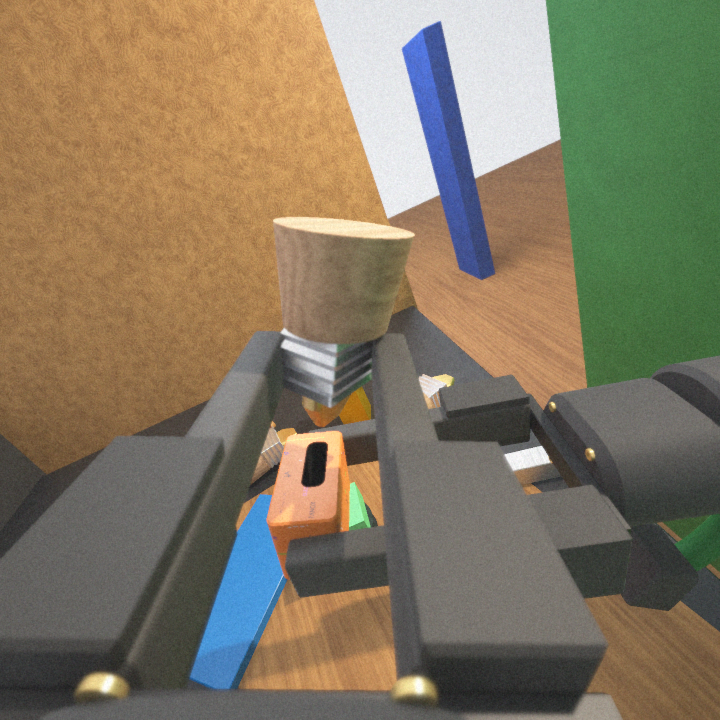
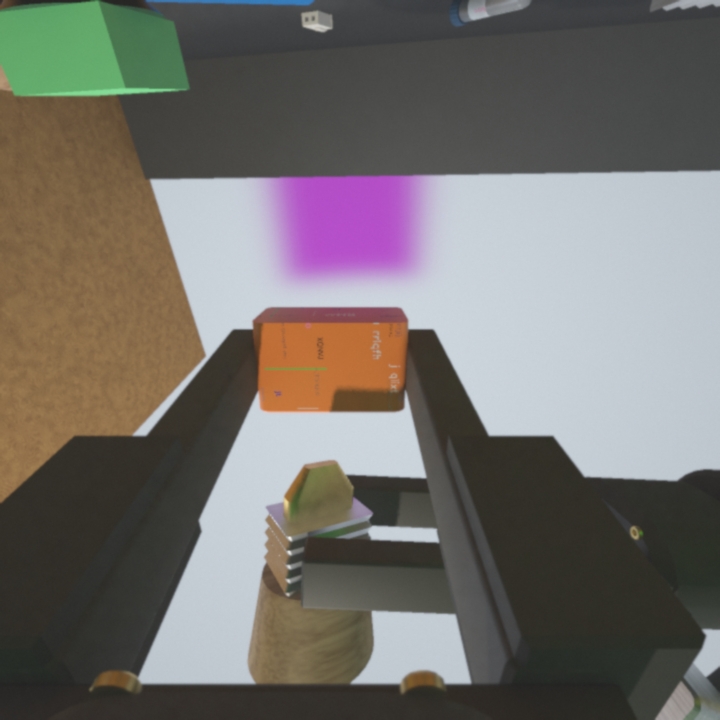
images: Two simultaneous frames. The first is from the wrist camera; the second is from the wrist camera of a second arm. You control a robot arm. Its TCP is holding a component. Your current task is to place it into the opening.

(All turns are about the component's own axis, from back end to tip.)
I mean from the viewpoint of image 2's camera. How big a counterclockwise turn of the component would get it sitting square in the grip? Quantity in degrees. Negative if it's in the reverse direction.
-31
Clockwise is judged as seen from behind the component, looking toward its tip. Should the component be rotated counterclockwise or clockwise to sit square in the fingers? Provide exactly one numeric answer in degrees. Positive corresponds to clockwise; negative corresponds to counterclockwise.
-31
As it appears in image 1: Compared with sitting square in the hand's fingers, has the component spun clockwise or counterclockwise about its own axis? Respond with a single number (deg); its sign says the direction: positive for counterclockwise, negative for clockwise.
-31
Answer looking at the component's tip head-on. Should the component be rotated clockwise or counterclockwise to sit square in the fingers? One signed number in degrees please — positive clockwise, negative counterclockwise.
31
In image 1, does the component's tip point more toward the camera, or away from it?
Away
